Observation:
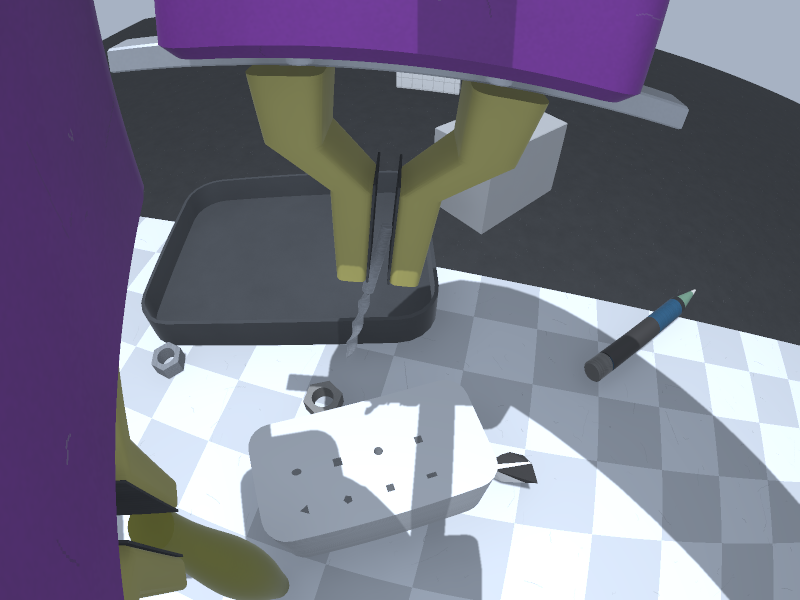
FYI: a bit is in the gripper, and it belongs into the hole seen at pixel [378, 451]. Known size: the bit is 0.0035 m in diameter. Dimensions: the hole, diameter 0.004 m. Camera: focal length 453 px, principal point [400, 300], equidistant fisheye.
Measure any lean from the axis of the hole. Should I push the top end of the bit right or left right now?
Left

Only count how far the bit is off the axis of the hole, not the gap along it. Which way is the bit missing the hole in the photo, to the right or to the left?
It's missing it to the left.

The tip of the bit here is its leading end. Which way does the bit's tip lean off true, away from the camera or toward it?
Toward

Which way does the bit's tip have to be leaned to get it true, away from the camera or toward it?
Away

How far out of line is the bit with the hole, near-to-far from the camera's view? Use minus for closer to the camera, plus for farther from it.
+9 mm

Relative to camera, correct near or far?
Near

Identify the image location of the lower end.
[348, 353]

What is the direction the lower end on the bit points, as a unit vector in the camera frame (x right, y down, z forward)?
[-0.27, 0.74, 0.62]

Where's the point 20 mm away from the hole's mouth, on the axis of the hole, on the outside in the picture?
[376, 432]

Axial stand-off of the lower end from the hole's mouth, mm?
64 mm

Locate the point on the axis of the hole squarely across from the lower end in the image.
[372, 375]
